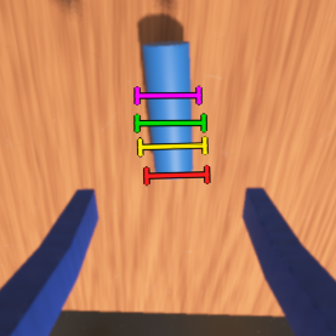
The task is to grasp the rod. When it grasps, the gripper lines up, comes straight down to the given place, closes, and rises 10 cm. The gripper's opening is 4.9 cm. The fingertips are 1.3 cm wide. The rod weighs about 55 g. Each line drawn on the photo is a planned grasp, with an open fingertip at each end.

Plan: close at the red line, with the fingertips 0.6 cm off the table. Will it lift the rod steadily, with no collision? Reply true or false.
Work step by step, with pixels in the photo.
Open fingertips: [146, 176] and [207, 174]
Way in: clear.
Between the pads: nothing. They close 0.6 cm to the side of it.
Answer: false
